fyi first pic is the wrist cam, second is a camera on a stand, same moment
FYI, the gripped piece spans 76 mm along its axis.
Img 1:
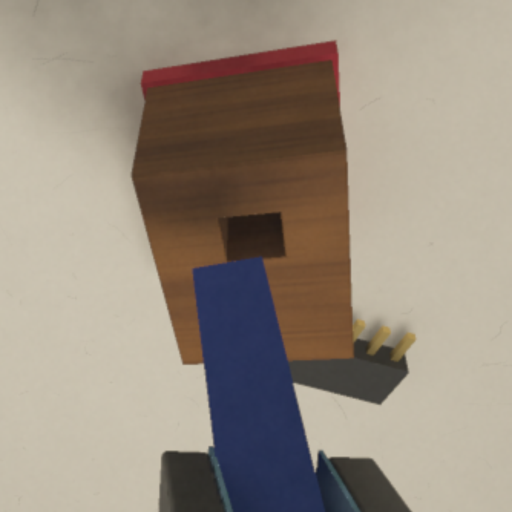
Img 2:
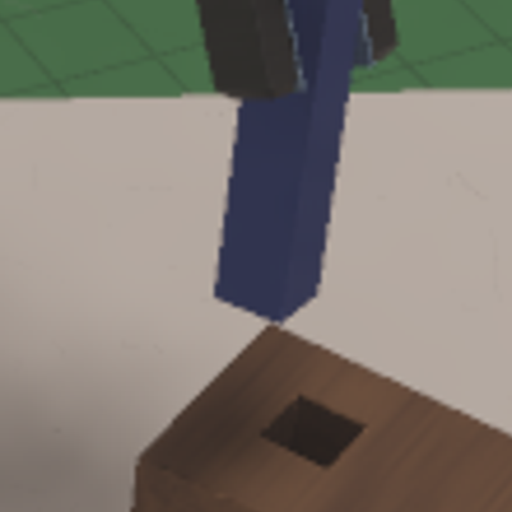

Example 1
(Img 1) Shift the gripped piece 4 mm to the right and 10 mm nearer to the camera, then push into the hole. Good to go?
No. That move goes the wrong way. Swing the gripped piece's tail end 8° to the left and 5° further from the camera, pivoting on its tip. Shift the gripped piece 4 mm to the right and 10 mm further from the camera. Then guide it straight in.
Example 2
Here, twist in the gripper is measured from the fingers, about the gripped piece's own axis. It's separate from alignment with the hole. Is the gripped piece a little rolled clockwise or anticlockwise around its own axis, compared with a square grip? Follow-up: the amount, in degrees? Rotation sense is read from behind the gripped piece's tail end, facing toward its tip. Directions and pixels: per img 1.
anticlockwise, 15°
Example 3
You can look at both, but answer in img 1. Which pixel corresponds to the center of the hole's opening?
(252, 238)
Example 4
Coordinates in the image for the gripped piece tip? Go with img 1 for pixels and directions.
(231, 288)
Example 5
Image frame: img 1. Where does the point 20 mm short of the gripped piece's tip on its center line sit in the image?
(246, 370)
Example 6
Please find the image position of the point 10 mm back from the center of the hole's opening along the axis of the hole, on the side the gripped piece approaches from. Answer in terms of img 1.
(252, 271)
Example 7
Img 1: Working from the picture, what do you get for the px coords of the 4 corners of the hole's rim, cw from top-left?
(218, 218), (280, 212), (285, 257), (226, 262)
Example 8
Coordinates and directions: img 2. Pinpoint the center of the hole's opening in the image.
(313, 430)
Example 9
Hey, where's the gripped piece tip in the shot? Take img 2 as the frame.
(265, 296)
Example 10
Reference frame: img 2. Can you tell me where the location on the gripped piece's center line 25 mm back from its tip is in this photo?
(285, 157)
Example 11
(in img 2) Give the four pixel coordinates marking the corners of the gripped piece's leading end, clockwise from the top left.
(212, 297), (251, 268), (318, 294), (280, 325)
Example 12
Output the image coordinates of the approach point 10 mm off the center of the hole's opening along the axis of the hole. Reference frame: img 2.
(320, 384)
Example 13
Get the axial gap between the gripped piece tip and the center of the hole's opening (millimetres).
25 mm
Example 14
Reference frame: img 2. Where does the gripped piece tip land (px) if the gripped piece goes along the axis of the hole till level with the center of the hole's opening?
(249, 413)
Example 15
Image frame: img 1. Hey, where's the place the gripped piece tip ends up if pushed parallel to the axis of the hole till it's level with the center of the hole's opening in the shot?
(233, 201)
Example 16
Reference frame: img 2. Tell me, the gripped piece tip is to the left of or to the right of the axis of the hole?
left
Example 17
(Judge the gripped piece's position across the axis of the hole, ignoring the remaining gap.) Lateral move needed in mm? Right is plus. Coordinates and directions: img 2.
11 mm
